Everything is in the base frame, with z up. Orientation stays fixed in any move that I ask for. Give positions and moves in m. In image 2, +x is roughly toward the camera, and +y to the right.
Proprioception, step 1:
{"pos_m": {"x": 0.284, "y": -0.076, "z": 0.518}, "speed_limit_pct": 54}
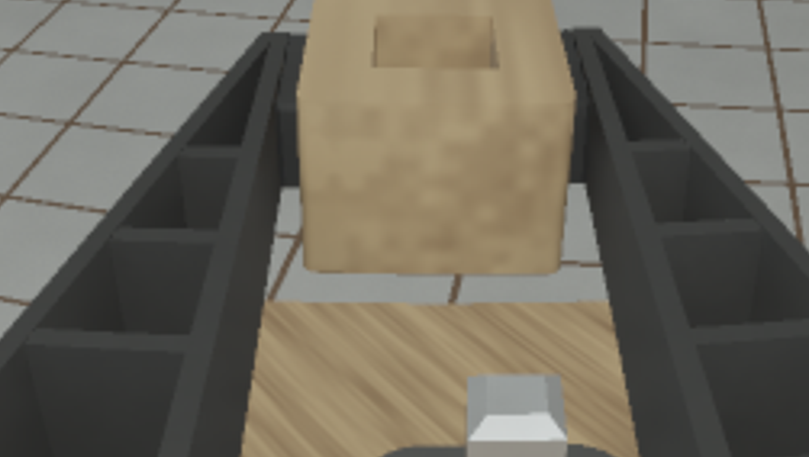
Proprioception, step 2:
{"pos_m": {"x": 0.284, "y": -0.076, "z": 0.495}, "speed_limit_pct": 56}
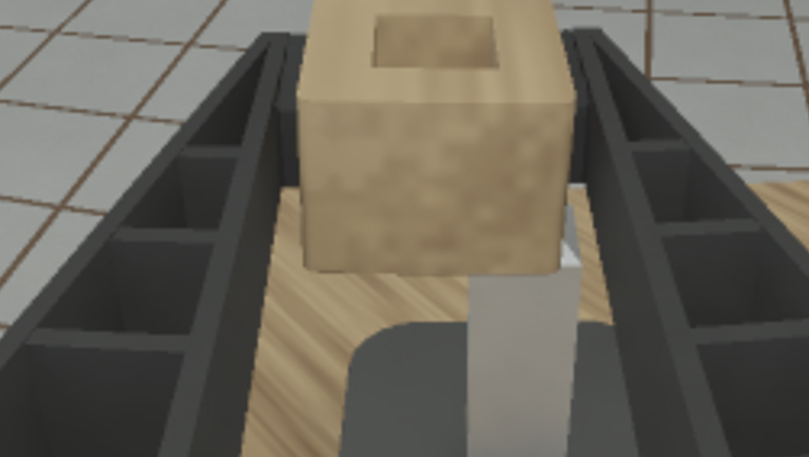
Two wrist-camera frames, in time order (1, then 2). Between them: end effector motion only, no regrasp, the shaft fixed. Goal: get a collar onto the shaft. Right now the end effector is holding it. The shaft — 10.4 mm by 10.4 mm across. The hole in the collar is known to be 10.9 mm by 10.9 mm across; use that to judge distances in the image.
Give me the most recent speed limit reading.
56%
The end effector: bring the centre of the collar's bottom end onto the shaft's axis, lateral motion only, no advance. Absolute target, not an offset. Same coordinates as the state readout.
{"x": 0.284, "y": -0.067, "z": 0.495}
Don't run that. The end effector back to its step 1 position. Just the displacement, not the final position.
{"x": 0.000, "y": 0.000, "z": 0.023}
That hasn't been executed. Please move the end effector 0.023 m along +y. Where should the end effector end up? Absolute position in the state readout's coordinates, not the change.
{"x": 0.284, "y": -0.053, "z": 0.495}
